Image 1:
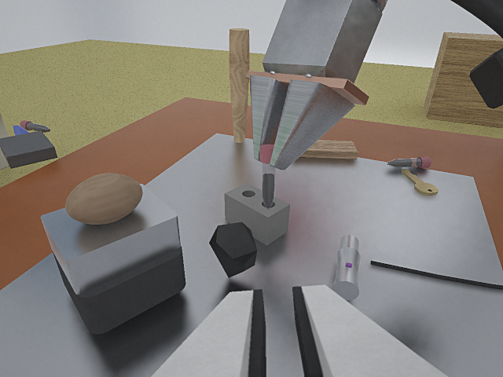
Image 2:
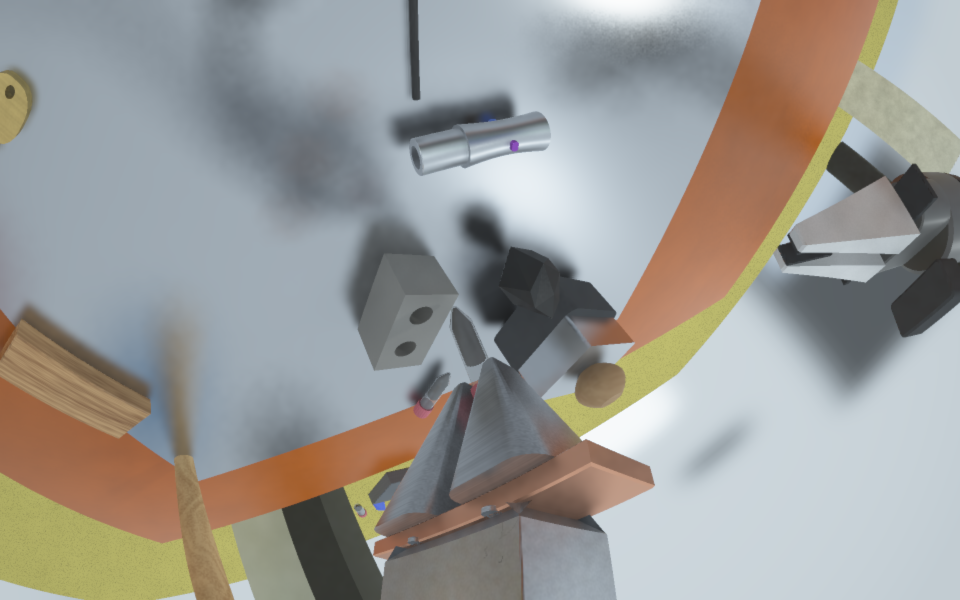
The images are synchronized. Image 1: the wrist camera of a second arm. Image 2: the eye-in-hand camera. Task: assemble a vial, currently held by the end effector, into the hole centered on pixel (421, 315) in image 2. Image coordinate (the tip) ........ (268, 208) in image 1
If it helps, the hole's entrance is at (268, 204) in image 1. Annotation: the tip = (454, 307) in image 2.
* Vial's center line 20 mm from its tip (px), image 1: (268, 182)
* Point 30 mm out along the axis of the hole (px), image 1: (270, 167)
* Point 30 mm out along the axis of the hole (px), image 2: (453, 374)
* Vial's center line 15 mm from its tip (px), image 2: (466, 338)
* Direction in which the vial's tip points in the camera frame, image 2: [-0.36, -0.78, 0.51]
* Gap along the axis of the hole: 4.2 mm
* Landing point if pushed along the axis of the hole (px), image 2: (449, 300)
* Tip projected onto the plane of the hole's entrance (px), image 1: (267, 213)
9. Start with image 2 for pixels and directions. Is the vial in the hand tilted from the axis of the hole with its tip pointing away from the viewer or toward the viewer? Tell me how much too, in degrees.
1° toward
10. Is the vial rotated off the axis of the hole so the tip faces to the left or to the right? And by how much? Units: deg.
8° right
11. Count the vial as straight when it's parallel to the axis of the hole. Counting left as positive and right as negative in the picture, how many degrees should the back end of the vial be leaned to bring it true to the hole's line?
-8°
